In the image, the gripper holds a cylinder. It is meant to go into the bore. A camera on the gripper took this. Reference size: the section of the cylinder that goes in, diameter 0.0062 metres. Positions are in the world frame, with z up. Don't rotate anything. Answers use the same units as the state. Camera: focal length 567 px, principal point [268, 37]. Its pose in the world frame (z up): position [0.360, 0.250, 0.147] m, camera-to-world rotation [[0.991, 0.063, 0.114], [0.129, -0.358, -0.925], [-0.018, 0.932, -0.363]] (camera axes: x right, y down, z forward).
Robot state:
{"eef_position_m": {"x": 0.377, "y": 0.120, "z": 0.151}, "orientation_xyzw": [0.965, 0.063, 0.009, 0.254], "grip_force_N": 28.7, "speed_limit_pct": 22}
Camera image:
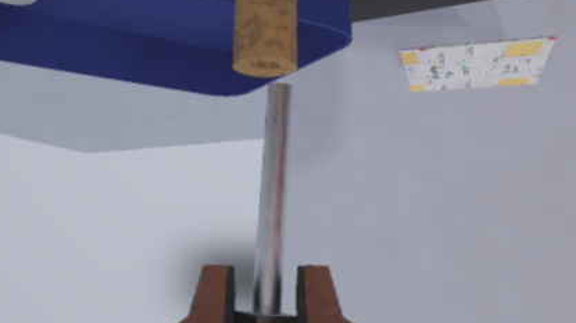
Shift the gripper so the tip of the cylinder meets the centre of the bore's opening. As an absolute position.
{"x": 0.372, "y": 0.130, "z": 0.150}
